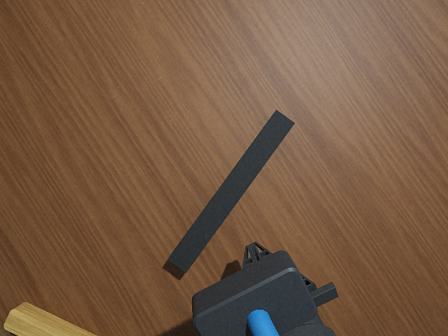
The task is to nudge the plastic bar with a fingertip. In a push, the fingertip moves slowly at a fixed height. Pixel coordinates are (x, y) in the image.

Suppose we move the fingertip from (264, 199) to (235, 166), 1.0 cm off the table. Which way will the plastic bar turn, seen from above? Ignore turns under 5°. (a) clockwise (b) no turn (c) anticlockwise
c
